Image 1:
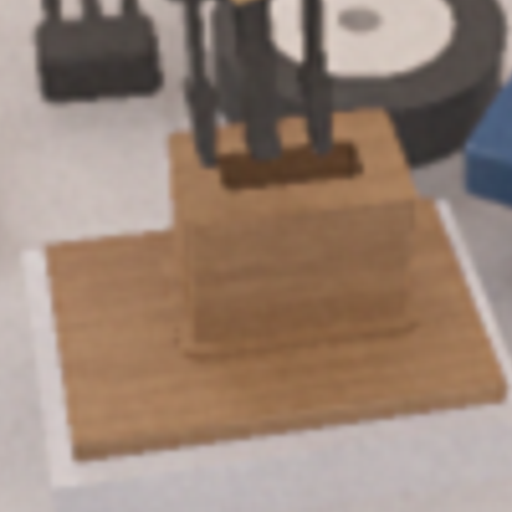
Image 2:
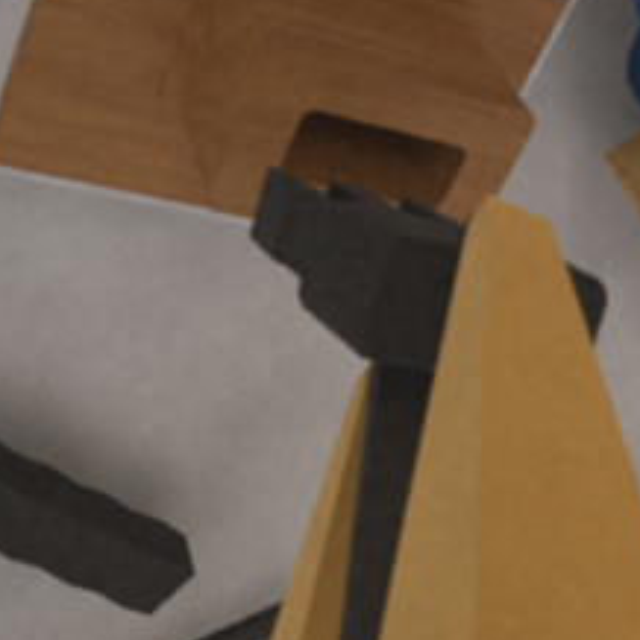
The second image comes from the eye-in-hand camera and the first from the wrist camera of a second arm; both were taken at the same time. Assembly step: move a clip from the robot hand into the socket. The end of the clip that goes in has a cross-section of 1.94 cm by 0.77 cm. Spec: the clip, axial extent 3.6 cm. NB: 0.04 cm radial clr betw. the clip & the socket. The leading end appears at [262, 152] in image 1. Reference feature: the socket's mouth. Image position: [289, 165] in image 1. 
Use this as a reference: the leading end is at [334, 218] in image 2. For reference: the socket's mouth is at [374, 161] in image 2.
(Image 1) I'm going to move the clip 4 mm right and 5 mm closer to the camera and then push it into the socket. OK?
Not yet. That move goes the wrong way. Swing the clip's back end 4.0° right and 20.2° closer to the camera, pivoting on its leading end. Shift the clip 4 mm right and 5 mm farther from the camera. Then slide it straight in.
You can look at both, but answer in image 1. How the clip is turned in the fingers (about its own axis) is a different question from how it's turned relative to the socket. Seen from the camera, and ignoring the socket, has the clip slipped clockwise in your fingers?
Yes
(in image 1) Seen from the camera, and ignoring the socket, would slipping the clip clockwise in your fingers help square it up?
No
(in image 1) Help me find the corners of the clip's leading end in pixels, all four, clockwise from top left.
[194, 151], [320, 137], [331, 154], [202, 169]
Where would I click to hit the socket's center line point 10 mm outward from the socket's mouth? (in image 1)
[290, 106]
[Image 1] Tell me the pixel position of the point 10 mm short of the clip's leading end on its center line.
[257, 79]
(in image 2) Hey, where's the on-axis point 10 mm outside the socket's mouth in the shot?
[400, 212]
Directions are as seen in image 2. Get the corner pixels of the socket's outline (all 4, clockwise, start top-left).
[305, 107], [470, 149], [438, 211], [275, 174]
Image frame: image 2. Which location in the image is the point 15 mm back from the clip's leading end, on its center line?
[390, 255]
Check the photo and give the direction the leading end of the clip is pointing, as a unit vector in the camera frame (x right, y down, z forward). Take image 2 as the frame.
[-0.49, -0.29, 0.82]
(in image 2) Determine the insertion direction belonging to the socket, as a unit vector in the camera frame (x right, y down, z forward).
[-0.36, -0.61, 0.71]
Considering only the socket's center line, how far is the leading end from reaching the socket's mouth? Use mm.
6 mm
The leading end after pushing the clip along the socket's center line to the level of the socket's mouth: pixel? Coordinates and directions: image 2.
[320, 186]
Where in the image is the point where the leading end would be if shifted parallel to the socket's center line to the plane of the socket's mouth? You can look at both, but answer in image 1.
[262, 189]
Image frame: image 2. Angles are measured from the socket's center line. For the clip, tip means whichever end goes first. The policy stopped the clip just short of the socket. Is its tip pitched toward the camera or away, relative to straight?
Its tip is pitched away from the camera.
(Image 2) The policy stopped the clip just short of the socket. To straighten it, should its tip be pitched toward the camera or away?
Its tip should be pitched toward the camera.
